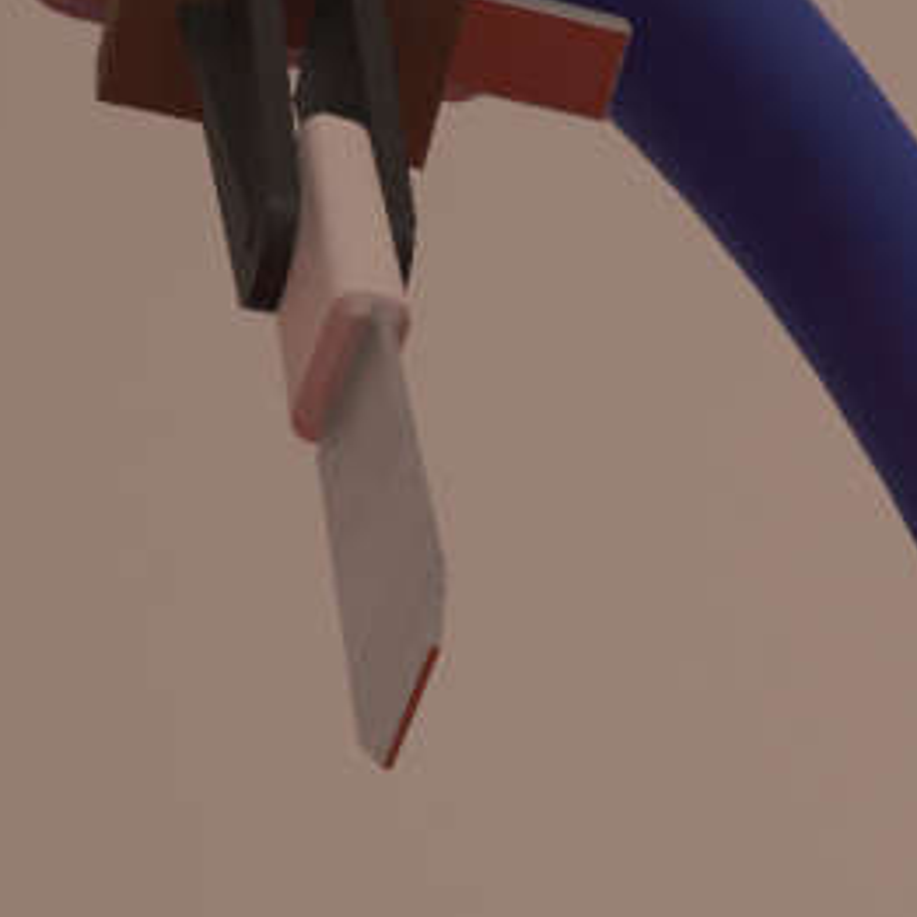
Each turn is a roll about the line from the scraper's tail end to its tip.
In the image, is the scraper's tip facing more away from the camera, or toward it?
toward
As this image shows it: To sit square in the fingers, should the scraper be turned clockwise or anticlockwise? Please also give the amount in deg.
anticlockwise, 5 degrees
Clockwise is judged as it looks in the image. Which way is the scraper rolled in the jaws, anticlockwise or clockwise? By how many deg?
clockwise, 5 degrees
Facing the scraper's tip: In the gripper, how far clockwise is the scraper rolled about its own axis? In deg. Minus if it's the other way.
5
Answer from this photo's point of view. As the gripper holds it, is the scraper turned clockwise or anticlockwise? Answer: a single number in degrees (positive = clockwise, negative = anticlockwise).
5
